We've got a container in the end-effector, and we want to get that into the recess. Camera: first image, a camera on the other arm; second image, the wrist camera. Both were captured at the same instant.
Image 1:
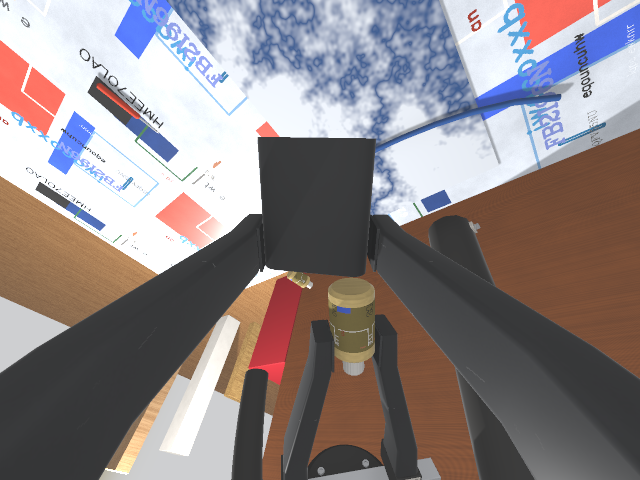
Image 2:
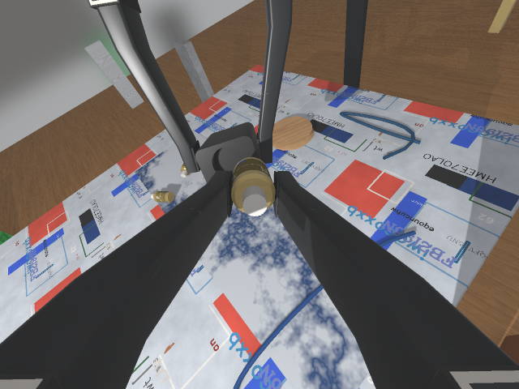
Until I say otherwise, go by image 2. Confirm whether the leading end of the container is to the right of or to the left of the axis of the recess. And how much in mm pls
right, 17.8 mm

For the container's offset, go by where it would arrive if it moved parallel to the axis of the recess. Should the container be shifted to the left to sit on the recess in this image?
Yes

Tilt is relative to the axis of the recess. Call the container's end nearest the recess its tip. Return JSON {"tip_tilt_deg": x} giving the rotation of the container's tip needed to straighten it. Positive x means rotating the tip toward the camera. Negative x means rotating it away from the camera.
{"tip_tilt_deg": 5}
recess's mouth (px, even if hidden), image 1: (318, 258)
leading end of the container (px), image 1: (350, 285)
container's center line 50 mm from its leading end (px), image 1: (353, 363)
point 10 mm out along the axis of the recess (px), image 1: (318, 276)
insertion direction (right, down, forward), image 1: [0.01, -0.94, -0.35]
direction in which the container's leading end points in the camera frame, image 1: [-0.06, -0.96, -0.28]
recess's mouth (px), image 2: (228, 162)
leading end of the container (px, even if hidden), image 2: (250, 173)
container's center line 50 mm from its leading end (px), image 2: (254, 203)
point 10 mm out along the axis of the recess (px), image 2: (227, 167)
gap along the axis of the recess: 17.6 mm
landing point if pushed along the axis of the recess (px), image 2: (251, 165)
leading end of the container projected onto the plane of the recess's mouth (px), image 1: (352, 255)

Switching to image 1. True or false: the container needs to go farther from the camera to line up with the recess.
False
